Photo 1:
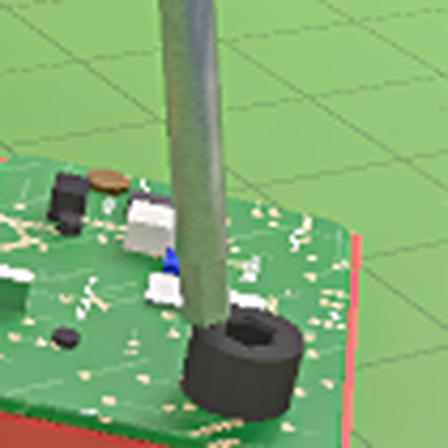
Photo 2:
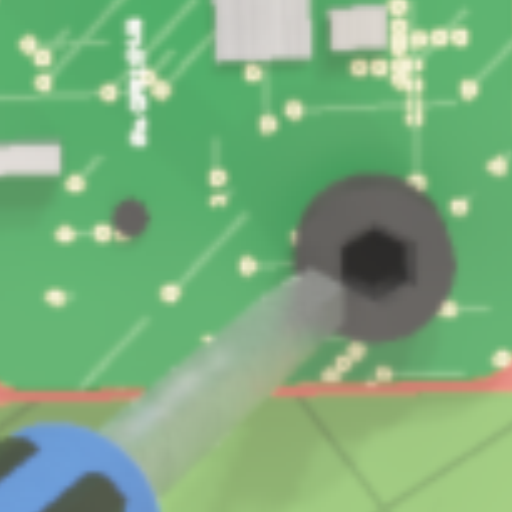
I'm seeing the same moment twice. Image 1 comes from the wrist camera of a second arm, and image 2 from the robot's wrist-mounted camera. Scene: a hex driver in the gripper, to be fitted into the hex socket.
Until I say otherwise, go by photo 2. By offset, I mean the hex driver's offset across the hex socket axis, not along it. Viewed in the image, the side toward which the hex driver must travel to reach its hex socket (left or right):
Right
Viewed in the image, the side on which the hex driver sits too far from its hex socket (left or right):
Left
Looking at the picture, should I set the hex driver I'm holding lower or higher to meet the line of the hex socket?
higher
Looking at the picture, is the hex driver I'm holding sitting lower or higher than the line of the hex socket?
lower
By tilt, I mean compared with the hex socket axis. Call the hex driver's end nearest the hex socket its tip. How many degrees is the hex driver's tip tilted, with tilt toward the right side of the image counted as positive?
14.2°
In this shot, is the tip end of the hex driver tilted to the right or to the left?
It's tilted to the right.
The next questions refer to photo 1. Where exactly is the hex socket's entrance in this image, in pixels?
(249, 331)
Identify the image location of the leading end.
(206, 317)
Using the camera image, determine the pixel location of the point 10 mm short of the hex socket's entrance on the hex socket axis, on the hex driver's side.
(263, 269)
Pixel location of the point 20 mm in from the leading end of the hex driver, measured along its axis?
(198, 186)
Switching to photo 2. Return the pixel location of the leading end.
(313, 302)
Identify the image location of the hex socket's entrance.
(374, 266)
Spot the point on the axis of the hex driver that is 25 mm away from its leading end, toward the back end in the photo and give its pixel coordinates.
(251, 357)
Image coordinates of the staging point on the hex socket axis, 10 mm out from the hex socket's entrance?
(378, 286)
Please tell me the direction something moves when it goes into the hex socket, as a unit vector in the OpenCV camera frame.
[0.18, -0.18, 0.97]
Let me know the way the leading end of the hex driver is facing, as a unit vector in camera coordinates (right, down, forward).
[0.41, -0.18, 0.89]
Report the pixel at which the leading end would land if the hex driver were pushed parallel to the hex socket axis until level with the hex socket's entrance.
(312, 297)
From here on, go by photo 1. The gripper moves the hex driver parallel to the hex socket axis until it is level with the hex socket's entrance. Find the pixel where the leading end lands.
(203, 332)
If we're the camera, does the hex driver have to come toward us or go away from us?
away from us
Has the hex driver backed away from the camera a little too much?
No
